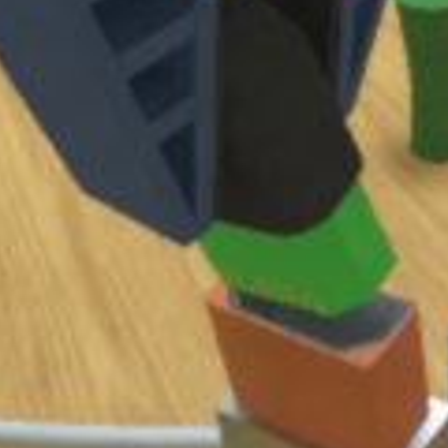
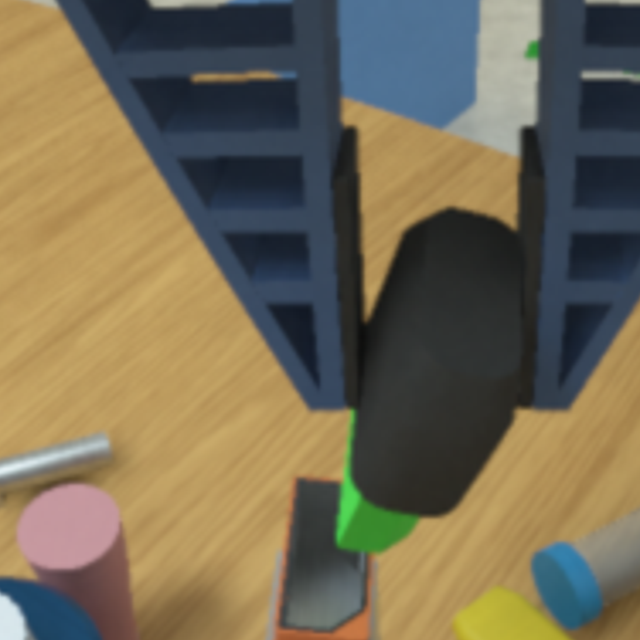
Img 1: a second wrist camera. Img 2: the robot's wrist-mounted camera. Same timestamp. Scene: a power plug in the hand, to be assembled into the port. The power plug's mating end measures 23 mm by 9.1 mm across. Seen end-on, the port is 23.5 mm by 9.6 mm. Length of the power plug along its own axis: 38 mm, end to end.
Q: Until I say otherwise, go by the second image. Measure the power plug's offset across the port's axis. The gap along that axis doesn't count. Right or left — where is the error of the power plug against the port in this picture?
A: Right
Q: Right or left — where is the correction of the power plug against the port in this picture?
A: Left
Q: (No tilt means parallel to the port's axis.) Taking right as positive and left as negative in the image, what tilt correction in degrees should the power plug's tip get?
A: 9.2°
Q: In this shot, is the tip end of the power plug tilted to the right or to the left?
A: It's tilted to the left.
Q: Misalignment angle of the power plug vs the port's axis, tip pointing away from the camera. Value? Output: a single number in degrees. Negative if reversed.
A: 8.9
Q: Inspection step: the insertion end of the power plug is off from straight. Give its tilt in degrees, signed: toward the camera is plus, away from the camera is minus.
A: -8.9°
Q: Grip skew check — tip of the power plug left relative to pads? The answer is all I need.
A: Yes
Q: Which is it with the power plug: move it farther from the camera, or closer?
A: Move it closer to the camera, 5 mm.
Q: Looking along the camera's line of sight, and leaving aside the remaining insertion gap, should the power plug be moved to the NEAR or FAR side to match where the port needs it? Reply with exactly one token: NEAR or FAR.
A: NEAR
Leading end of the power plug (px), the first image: (298, 271)
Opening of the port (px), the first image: (308, 301)
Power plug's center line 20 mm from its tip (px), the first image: (227, 148)
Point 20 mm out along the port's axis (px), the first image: (281, 181)
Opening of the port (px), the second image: (328, 553)
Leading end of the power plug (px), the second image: (379, 473)
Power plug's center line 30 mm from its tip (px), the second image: (448, 336)
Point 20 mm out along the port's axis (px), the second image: (338, 457)
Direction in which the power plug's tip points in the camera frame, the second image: [-0.29, 0.58, 0.76]
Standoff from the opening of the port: 0.012 m
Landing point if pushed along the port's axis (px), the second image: (370, 529)
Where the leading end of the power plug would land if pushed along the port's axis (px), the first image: (313, 342)
